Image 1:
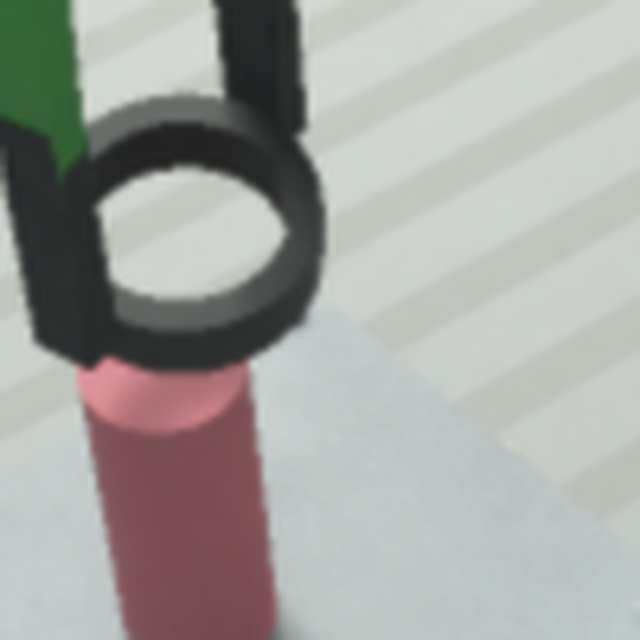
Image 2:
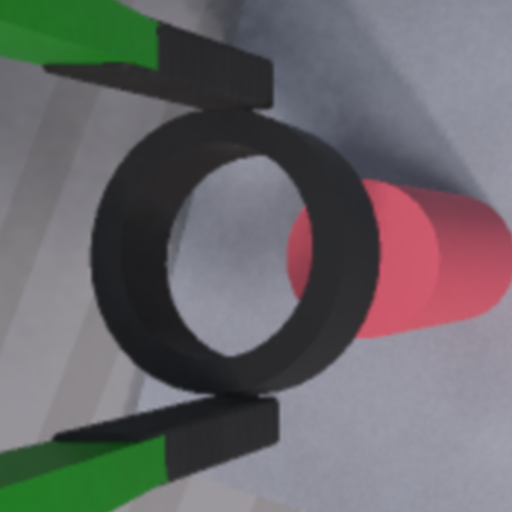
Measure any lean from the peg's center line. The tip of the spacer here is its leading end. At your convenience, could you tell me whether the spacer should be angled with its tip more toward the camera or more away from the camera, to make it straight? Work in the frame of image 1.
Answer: Toward
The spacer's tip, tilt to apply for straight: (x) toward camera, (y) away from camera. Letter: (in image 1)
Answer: x
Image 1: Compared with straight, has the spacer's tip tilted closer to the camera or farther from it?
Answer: Farther from the camera.
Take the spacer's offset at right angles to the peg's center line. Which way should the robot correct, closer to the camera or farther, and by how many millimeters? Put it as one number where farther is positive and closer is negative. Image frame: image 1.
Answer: +3.6 mm
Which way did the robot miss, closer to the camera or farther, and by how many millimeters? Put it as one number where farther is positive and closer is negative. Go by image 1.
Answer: -3.6 mm
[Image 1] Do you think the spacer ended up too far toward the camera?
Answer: Yes
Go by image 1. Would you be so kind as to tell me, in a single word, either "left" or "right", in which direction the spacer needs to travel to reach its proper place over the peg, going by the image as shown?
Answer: left
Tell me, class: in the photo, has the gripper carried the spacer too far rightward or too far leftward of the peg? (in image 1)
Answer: It has carried it too far rightward.
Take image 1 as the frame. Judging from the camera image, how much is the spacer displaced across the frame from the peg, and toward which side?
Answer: 3.9 mm toward the right
